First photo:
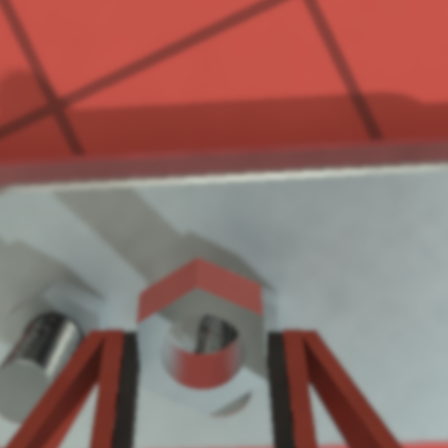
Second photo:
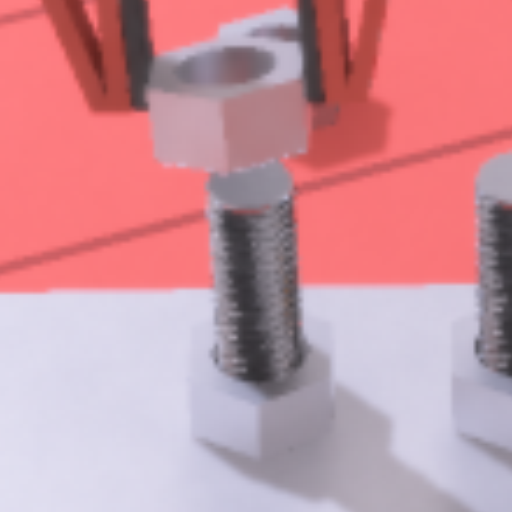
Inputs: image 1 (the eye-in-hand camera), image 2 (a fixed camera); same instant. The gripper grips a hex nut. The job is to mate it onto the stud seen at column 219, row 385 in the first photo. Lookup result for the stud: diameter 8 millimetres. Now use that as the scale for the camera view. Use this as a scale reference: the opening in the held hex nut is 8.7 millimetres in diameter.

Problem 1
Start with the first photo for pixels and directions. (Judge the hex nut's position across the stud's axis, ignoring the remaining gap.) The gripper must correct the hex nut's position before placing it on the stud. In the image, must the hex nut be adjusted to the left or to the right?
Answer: To the right

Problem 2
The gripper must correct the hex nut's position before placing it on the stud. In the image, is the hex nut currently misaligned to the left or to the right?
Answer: To the left

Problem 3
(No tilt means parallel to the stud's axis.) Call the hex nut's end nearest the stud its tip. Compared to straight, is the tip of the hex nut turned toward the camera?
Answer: Yes

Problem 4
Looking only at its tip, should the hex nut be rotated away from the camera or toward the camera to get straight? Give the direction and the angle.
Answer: Away from the camera, 12.6°

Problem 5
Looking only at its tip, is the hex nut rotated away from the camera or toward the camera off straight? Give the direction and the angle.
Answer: Toward the camera, 12.6°

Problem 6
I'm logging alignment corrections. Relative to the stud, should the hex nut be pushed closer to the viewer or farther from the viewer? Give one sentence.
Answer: It should be pushed farther from the viewer.

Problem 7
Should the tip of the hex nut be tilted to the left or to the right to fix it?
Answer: The tip should be tilted to the right.

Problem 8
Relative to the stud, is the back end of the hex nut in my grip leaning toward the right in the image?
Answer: Yes
